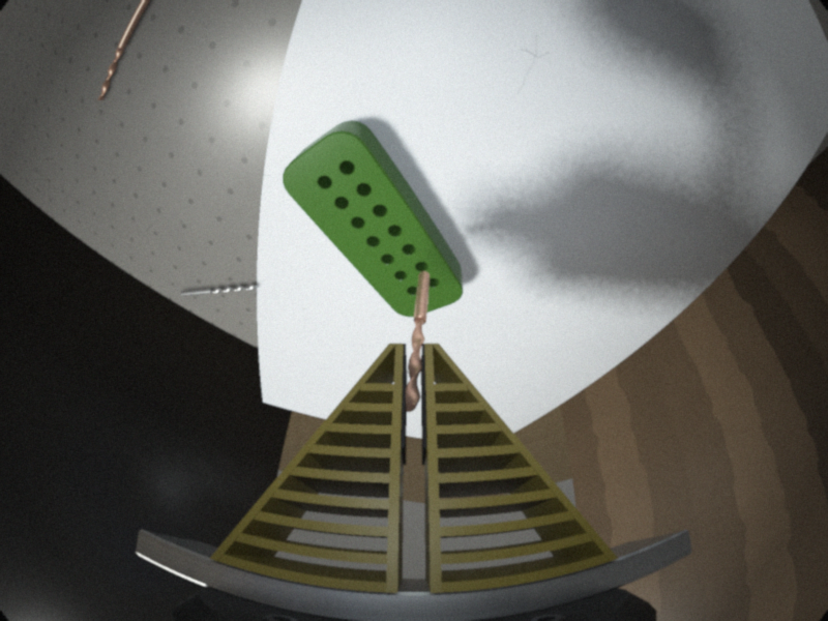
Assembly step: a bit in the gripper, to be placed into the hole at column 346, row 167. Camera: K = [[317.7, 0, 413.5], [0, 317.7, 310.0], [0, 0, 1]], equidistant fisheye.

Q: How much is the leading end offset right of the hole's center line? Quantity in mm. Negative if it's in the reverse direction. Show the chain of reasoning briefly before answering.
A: Leading end at (424, 275), hole at (346, 167)
Gap along the axis ≈ 13.9 mm
Pushed straight in, it lands at (425, 250)
Its miss has a component of 94.6 px right
Scale that way ≈ 2.94 px/mm
Offset = 94.6 / 2.94 = 32.2 mm
Final answer: 32.2
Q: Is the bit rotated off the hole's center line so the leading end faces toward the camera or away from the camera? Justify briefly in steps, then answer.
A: Leading end at (424, 275)
50 mm back along its center line: (412, 401)
If it were straight, that would be at (419, 416)
The difference has a component of 13.0 px toward the camera
At about 1.99 px/mm, that's 13.0 / 1.99 = 6.5 mm
Its tail end leans asin(6.5 / 50) = 7° that way, so its leading end points away from the camera
Final answer: away
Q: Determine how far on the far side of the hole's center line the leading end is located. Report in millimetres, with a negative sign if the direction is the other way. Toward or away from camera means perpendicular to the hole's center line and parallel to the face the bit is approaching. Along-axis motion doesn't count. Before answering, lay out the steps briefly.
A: Leading end at (424, 275), hole at (346, 167)
Gap along the axis ≈ 13.9 mm
Pushed straight in, it lands at (425, 250)
Its miss has a component of 65.9 px away from the camera
Scale that way ≈ 2.51 px/mm
Offset = 65.9 / 2.51 = 26.3 mm
Final answer: 26.3
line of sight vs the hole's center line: 26 deg
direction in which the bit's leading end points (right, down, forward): [0.08, -0.63, 0.77]
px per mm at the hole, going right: 3.1
